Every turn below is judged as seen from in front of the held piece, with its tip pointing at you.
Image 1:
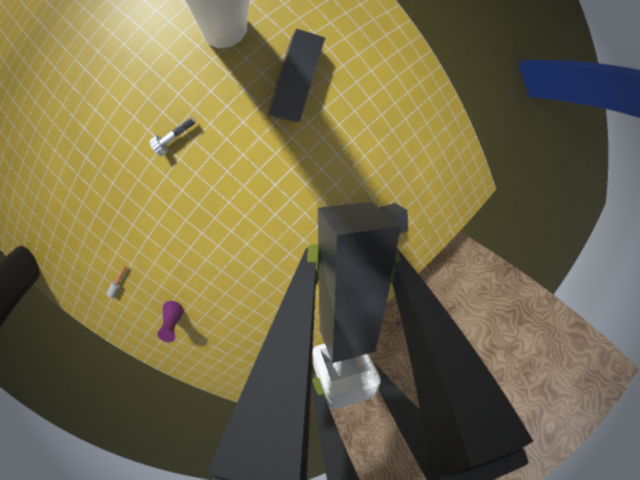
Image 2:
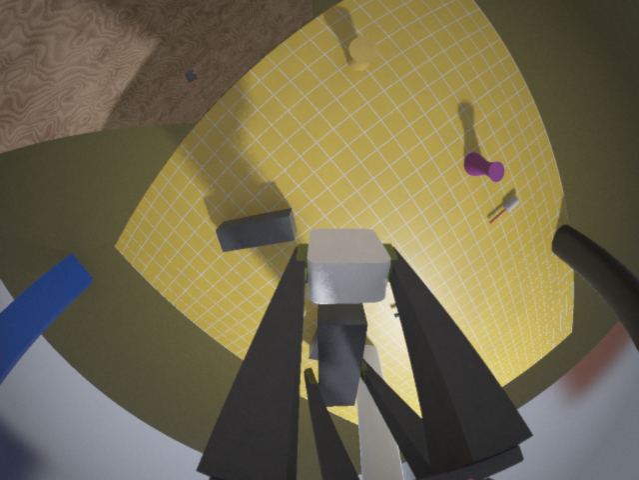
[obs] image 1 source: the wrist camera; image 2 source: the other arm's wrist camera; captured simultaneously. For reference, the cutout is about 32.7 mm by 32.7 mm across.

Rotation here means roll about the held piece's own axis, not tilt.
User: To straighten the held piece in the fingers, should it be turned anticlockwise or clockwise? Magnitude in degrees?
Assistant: 17° anticlockwise

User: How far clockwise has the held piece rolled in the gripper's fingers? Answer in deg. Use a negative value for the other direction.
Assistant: +17
